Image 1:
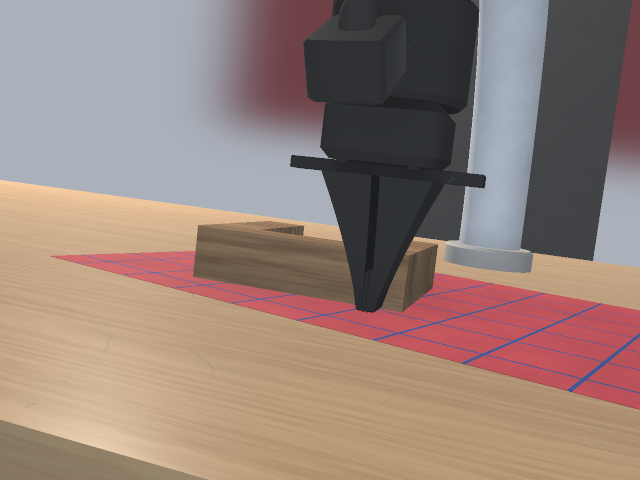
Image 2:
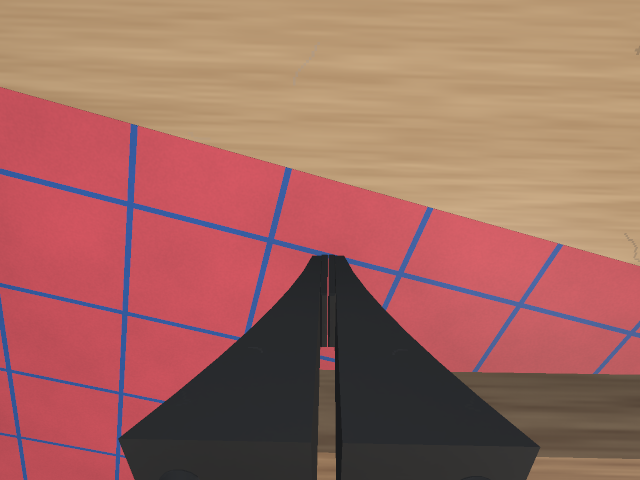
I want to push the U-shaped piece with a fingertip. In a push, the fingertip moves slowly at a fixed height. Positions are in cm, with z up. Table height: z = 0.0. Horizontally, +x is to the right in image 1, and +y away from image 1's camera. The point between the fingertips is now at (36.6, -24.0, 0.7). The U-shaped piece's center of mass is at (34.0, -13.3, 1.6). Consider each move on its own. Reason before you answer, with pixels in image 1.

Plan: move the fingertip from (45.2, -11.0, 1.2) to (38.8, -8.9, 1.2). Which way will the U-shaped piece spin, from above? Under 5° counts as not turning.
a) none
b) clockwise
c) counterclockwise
Center of mass: (320, 260)
Path: (479, 279) to (385, 265)
Looking along the push, its line passes 5.7 cm right of the center of mass.
Pushing on the right turns it counterclockwise.
Answer: c

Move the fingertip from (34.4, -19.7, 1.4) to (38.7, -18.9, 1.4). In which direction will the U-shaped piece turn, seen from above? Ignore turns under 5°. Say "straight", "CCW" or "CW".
Center of mass: (320, 260)
Path: (326, 278) to (401, 284)
Looking along the push, its line passes 6.3 cm right of the center of mass.
Pushing on the right turns it counterclockwise.
Answer: CCW

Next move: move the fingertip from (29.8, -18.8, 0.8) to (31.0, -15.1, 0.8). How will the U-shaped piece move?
Center of mass: (320, 260)
Path: (244, 278) to (269, 271)
Looking along the push, its line passes 2.4 cm left of the center of mass.
Pushing on the left turns it clockwise.
Answer: It slides, and turns clockwise by about 10° (seen from above).
